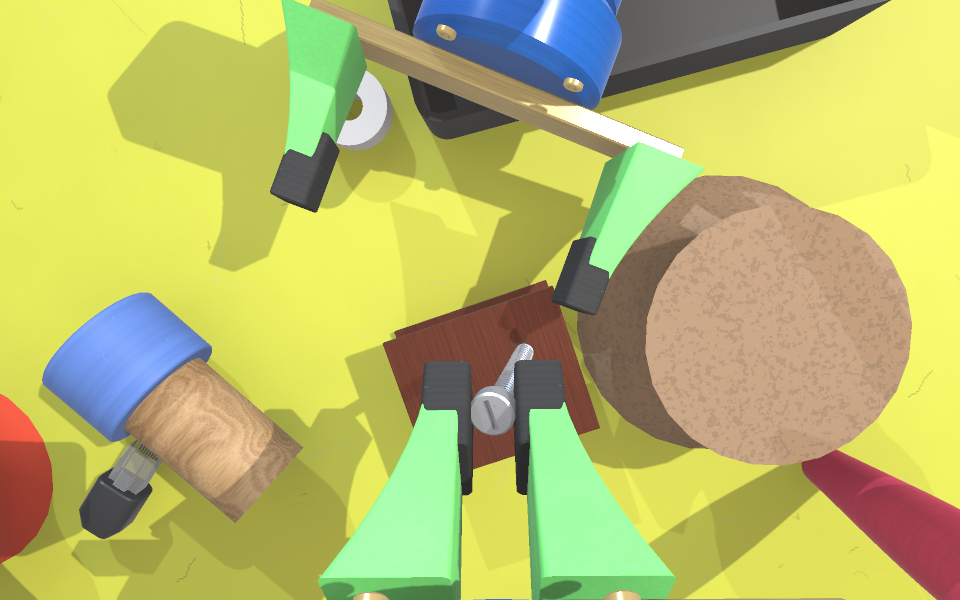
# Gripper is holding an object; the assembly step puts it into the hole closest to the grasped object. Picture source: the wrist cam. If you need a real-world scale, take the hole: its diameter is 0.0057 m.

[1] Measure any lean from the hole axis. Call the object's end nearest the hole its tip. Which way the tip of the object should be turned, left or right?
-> It should be turned to the left.

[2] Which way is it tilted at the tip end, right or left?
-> right

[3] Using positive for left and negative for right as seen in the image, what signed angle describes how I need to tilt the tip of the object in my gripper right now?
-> 13.2°

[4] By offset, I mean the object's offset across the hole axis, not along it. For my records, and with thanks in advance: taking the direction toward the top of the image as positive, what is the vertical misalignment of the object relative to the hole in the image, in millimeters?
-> +2 mm

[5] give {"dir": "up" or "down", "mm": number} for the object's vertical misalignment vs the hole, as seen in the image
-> {"dir": "up", "mm": 2}

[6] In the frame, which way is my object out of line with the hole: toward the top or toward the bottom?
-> top

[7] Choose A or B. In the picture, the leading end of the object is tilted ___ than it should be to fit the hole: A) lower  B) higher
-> B

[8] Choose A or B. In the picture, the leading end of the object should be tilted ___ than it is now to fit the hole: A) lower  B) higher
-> A

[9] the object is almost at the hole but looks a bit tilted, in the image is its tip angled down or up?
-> its tip is angled up.
